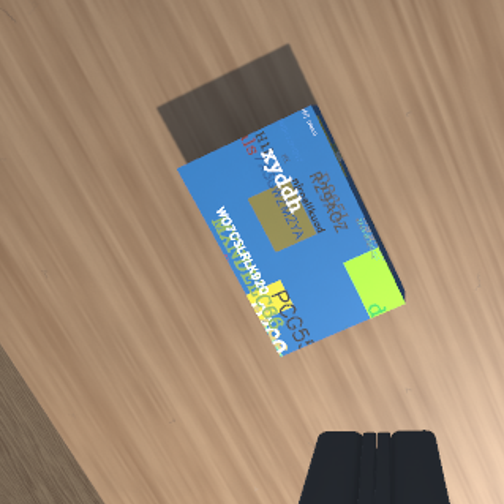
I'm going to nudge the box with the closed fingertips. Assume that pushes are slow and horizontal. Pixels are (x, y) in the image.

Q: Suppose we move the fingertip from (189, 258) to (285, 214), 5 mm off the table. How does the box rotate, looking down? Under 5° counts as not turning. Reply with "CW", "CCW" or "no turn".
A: CW
